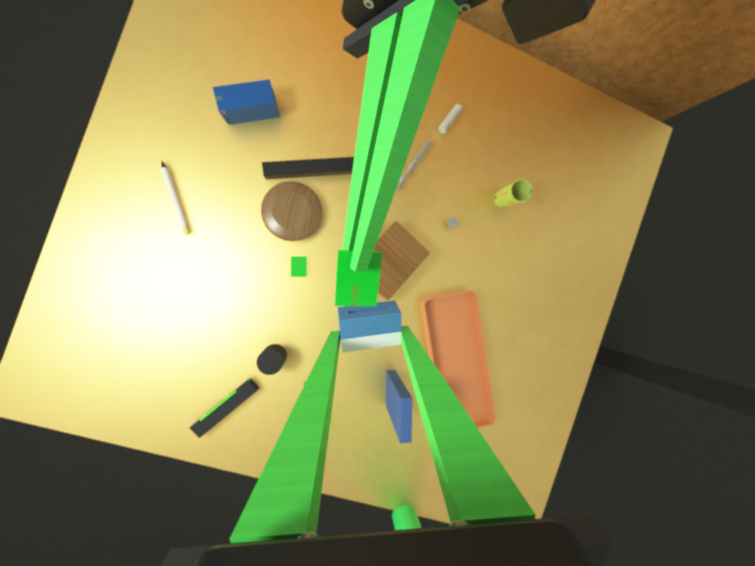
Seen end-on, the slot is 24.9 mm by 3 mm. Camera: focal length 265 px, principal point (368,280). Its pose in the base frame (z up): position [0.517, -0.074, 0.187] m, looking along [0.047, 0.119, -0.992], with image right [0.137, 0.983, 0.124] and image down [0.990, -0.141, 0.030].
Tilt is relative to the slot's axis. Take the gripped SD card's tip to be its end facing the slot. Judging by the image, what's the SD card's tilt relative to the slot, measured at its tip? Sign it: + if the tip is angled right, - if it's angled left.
-8.2°
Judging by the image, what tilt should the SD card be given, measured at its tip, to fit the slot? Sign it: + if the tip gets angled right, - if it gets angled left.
8.2°
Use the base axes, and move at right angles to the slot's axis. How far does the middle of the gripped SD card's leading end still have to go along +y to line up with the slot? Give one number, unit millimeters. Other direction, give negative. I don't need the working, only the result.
8
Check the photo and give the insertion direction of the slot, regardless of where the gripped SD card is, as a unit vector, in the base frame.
[0.91, -0.03, -0.41]
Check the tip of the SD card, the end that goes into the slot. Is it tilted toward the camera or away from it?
Toward the camera
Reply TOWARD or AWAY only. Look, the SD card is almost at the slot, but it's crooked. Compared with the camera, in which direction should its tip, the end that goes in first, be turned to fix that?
AWAY
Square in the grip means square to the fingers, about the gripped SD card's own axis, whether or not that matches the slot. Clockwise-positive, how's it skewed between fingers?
+21.8°
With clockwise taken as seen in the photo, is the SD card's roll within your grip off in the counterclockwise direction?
No
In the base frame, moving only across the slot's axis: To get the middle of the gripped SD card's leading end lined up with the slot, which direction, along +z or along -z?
-z
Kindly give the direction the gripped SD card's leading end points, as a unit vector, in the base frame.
[0.93, -0.19, -0.31]
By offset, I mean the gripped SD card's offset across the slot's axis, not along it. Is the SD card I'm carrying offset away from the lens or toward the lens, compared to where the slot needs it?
It's offset toward the lens.
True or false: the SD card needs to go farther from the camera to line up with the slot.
True
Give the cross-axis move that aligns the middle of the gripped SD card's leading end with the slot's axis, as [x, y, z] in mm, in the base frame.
[-2.5, 8.4, -6.3]
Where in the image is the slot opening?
(368,309)
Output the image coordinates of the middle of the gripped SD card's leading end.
(355,305)
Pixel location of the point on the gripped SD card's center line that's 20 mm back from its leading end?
(358,272)
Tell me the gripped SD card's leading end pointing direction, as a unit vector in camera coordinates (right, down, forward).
[-0.10, 0.94, 0.33]
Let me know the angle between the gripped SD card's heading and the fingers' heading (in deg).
8.9°
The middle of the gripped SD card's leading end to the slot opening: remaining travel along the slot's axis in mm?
8 mm
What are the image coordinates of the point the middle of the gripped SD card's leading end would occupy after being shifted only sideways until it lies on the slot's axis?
(367,298)
